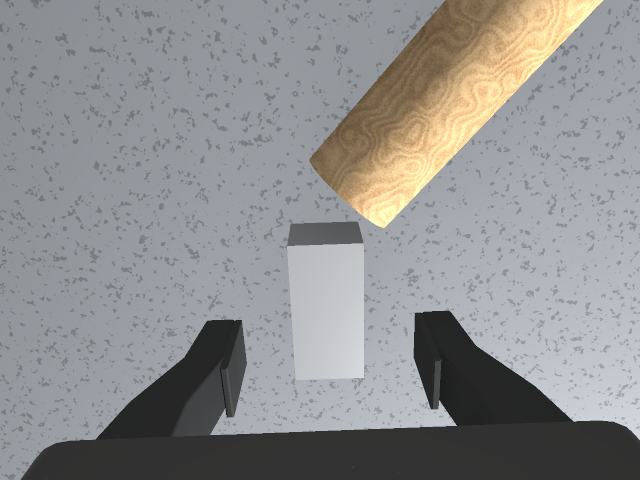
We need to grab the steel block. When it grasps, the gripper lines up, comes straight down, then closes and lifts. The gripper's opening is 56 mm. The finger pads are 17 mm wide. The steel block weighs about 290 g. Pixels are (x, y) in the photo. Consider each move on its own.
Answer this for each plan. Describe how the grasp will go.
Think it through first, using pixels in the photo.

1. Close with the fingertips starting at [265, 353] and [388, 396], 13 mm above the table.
Way in: clear.
The fingers overlap it by 12 mm from their tips.
They meet a corner or a slope.
That's too steep for friction to hold.
Answer: It slips out as the fingers close.

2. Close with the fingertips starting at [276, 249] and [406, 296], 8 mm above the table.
Way in: clear.
The fingers overlap it by 17 mm from their tips.
Width at the pads: 32 mm
Once gripped, the pads press on it head-on.
Weight: about 290 g
Center of mass: [327, 300], 12 mm horizontally from the middle of where it's gripped
The pads can hold that.
Answer: It's held firmly, and lifts cleanly.

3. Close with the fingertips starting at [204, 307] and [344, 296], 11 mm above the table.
Way in: a finger hits the steel block at [349, 332].
Answer: A finger hits the steel block on the way in.

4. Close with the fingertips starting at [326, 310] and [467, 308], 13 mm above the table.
Way in: a finger hits the steel block at [325, 305].
Answer: A finger hits the steel block on the way in.
